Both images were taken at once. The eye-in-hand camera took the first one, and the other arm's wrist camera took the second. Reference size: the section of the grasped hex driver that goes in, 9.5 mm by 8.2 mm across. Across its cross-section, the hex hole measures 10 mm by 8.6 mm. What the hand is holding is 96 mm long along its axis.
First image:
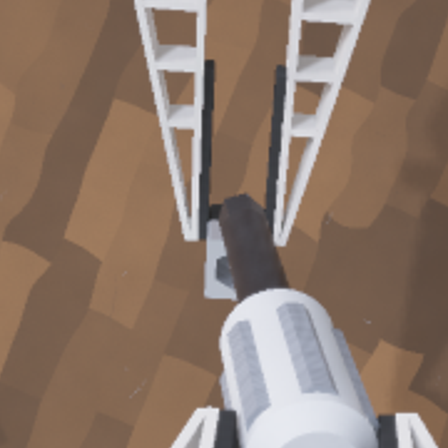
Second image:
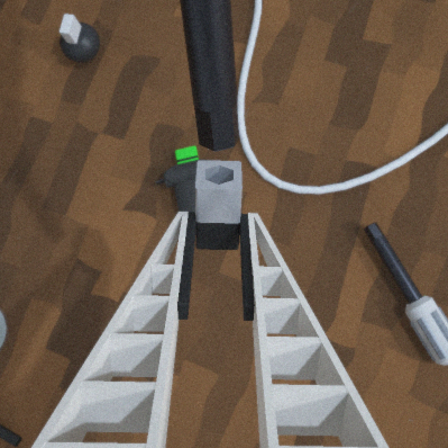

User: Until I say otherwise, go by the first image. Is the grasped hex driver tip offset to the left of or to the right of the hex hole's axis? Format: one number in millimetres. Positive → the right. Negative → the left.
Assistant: 1.2
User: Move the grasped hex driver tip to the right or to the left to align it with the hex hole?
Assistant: Left
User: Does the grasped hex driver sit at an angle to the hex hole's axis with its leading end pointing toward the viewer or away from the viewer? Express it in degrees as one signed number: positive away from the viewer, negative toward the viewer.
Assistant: 0
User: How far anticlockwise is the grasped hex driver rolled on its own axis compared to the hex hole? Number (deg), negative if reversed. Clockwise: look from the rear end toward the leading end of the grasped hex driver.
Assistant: -12
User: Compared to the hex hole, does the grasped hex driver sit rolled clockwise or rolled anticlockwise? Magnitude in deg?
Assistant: Clockwise, 12 degrees
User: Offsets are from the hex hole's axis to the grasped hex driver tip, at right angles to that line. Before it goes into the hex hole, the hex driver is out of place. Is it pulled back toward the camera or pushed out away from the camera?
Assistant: Pulled back
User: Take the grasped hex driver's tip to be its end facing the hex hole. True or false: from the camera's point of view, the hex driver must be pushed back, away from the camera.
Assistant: True
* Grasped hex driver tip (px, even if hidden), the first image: (240, 213)
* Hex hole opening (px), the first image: (234, 270)
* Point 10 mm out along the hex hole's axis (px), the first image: (234, 288)
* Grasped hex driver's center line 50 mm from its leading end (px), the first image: (271, 320)
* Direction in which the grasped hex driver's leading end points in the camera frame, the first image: [-0.15, -0.53, 0.83]
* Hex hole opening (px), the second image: (219, 174)
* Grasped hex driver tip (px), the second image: (219, 141)
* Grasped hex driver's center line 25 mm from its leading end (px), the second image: (208, 30)
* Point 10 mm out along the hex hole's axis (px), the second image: (219, 145)
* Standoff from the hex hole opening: 25.5 mm
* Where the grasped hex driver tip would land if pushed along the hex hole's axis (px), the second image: (217, 227)
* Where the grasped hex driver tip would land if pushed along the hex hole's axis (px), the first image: (240, 172)
